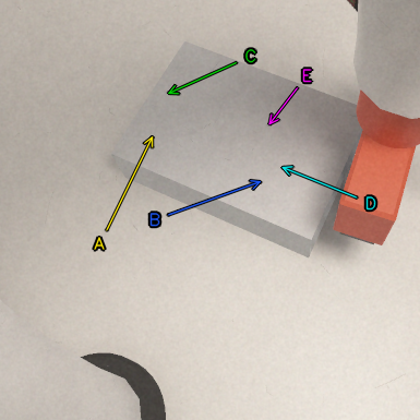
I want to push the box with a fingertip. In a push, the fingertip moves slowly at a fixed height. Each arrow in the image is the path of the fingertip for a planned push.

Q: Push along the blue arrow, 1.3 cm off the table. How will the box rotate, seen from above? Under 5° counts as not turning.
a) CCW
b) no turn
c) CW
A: a

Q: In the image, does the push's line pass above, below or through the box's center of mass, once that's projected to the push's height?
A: Below it

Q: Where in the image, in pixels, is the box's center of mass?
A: (243, 144)

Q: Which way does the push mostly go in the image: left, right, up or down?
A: right
